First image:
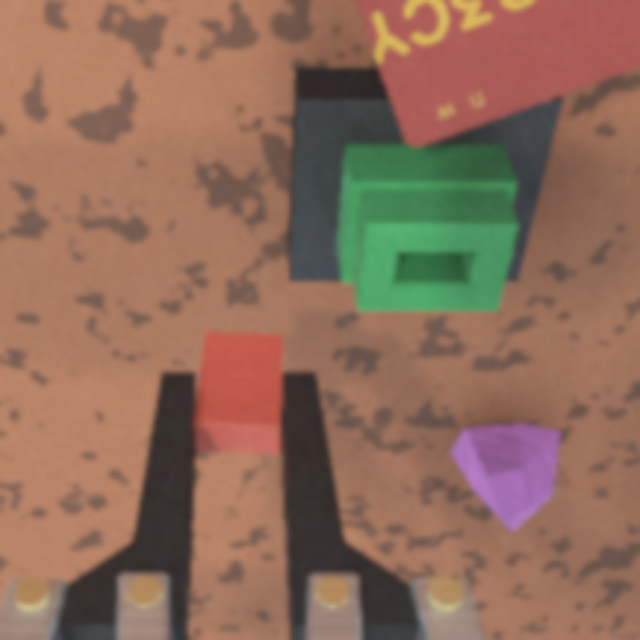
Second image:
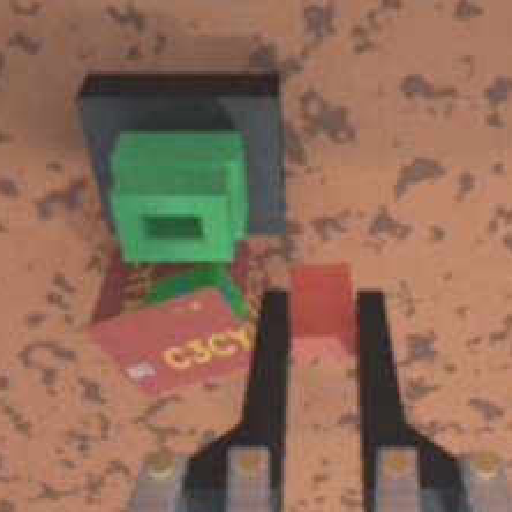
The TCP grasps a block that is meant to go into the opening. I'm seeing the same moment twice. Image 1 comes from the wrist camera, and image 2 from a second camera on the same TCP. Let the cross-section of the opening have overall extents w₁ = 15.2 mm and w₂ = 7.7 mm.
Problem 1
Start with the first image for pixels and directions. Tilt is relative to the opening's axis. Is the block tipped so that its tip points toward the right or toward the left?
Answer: Its tip points toward the right.

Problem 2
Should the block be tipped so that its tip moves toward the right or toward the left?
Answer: Its tip should move toward the left.

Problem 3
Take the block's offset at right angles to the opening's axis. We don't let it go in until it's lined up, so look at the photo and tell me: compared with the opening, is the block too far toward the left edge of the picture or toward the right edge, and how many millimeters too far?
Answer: Toward the left edge, 38.3 mm

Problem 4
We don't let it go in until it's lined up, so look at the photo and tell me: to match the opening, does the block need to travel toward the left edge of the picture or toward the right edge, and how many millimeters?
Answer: Toward the right edge, 38.3 mm
